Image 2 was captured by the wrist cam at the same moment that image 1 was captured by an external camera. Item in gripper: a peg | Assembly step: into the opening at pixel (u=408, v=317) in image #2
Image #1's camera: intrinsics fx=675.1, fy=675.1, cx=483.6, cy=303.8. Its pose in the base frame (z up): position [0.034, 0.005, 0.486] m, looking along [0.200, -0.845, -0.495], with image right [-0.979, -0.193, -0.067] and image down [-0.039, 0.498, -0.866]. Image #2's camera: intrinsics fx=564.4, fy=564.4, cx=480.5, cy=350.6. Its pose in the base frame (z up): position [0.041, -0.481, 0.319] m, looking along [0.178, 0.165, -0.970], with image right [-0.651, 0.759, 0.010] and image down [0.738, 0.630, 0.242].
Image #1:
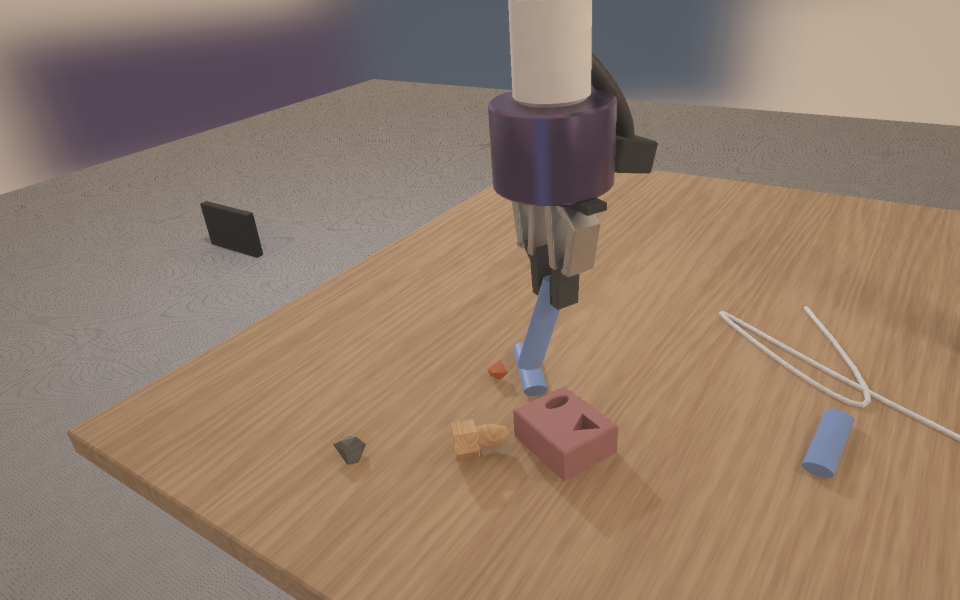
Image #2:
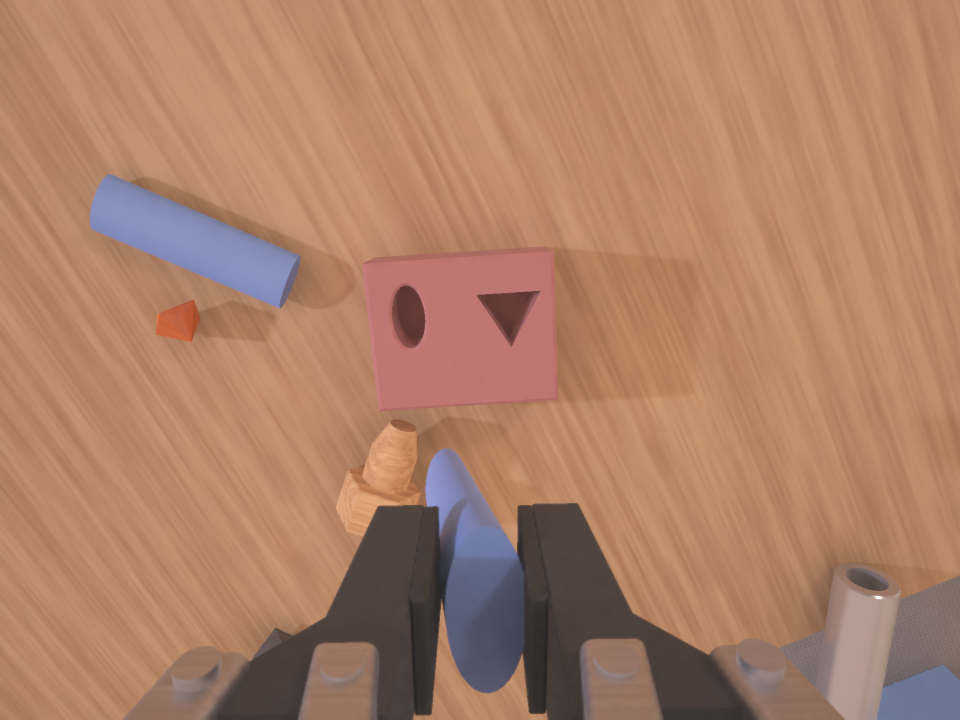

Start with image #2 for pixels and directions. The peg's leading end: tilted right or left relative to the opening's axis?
Left
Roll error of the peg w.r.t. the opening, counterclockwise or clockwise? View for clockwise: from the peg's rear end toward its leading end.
Clockwise
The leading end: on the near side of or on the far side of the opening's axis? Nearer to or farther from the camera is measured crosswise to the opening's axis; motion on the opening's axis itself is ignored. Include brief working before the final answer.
Image #2: leading end at (447, 490), opening at (408, 317)
Image #1: leading end at (529, 365), opening at (556, 401)
Let g be the gap along the axis, d the offset away from image #2's camera, and s the offset to the right in image #2
s ≈ 27.0 mm
In image #2 it looks 35.9 mm out along the axis: 0.22 g + 0.93 d - 0.28 s = 35.9
In image #1 it looks 29.1 mm out along the axis: 0.79 g - 0.19 d - 0.59 s = 29.1
Solving: g = 64.6 mm, d = 31.5 mm
Answer: Far side
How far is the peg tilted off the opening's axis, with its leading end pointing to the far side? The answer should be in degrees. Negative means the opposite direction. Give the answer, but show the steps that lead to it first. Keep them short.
Leading end at (447, 490)
50 mm back along its center line: (465, 546)
If it were straight, that would be at (434, 612)
The difference has a component of 64.7 px to the near side
At about 4.47 px/mm, that's 64.7 / 4.47 = 14.5 mm
Its rear end leans asin(14.5 / 50) = 17° that way, so its leading end points to the far side
Answer: 17
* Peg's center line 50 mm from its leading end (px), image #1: (546, 312)
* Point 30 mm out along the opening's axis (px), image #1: (556, 374)
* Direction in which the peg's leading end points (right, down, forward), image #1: [-0.23, 0.86, 0.46]
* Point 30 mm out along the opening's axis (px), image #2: (397, 334)
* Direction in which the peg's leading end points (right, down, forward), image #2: [-0.13, 0.03, 0.99]
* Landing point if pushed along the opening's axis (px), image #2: (455, 411)
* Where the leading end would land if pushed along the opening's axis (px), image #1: (532, 427)
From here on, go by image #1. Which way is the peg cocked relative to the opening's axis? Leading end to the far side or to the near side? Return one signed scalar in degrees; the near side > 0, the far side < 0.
2
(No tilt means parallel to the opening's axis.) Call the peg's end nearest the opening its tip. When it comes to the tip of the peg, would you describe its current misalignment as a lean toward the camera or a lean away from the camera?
Toward
